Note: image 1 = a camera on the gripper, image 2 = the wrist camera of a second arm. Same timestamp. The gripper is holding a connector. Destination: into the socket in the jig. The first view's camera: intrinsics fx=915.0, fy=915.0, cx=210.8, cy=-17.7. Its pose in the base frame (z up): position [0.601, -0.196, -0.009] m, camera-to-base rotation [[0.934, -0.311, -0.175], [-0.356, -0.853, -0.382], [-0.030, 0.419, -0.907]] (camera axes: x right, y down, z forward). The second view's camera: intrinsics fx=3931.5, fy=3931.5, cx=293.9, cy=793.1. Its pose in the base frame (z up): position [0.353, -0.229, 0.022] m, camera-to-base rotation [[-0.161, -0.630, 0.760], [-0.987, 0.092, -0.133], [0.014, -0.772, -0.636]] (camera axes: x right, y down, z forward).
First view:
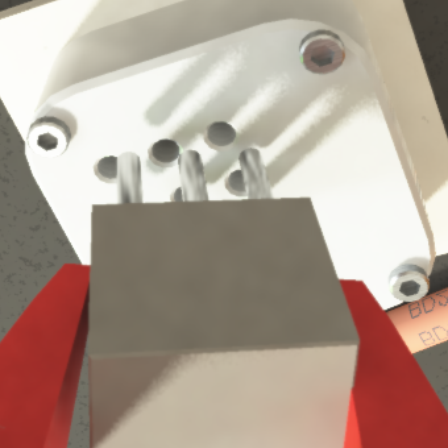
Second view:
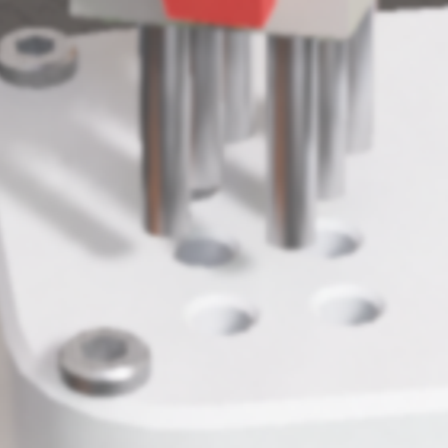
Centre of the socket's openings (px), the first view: [176, 176]
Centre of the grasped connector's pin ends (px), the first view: [189, 185]
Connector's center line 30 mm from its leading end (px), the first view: [213, 357]
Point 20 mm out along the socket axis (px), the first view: [165, 281]
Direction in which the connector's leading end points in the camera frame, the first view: [-0.11, -0.38, 0.92]
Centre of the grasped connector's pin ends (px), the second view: [260, 185]
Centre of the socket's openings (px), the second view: [265, 243]
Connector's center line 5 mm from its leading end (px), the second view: [260, 111]
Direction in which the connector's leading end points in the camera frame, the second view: [0.00, 0.85, 0.52]
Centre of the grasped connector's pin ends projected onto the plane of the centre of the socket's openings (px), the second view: [259, 226]
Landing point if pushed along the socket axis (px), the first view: [190, 171]
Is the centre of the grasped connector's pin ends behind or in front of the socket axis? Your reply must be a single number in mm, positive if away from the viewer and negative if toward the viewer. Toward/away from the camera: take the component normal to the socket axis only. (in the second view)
2.0
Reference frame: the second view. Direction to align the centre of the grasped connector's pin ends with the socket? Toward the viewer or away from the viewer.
Toward
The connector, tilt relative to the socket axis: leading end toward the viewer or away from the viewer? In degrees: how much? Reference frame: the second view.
Toward, 8.2 degrees
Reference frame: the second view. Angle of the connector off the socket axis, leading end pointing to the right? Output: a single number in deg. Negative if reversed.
0.6
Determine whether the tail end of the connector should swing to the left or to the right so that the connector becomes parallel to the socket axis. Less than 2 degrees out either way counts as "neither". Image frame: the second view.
neither
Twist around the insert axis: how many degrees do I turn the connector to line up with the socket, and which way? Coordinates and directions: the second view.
23.0°, counterclockwise
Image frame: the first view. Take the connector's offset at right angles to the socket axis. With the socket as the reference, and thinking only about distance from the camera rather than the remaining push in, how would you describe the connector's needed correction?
Further from the camera
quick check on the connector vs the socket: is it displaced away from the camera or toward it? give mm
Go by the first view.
toward the camera, 0.9 mm
